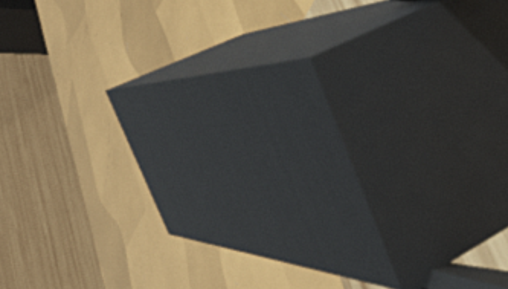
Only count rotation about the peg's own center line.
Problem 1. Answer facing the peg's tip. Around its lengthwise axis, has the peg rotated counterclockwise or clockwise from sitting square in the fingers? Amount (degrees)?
clockwise, 23°
